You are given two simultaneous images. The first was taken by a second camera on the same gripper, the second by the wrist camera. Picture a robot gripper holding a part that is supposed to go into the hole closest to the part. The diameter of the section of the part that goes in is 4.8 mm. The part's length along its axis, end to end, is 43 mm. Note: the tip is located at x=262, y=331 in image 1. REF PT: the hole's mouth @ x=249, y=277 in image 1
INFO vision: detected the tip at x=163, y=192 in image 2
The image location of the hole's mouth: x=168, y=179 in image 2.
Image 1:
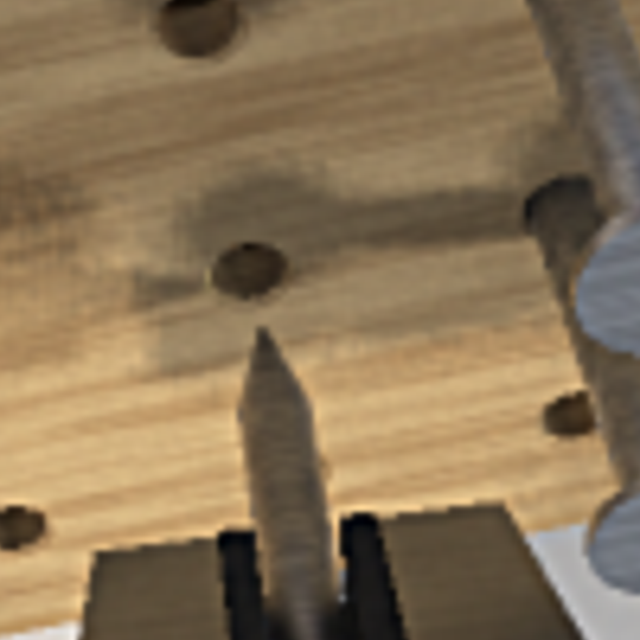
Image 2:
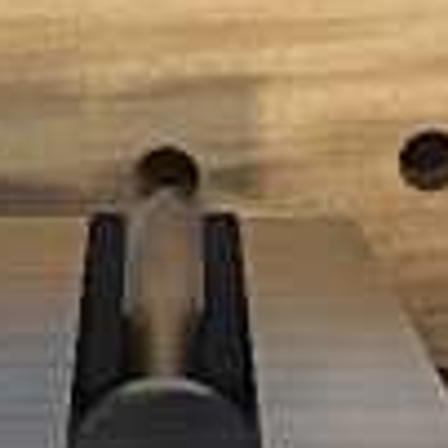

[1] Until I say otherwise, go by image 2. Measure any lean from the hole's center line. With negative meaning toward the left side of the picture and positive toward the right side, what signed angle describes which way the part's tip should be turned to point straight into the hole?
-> +2°
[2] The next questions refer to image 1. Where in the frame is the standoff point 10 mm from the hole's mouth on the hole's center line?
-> x=271, y=384
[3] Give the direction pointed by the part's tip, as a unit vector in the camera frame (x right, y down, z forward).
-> [-0.04, -0.75, 0.66]
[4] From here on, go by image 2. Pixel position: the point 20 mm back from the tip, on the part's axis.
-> x=163, y=297
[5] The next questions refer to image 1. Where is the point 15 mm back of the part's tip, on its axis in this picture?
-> x=288, y=503
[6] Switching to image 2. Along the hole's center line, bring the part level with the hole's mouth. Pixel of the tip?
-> x=165, y=172
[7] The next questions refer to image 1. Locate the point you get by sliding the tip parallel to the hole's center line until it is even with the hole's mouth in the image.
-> x=252, y=283
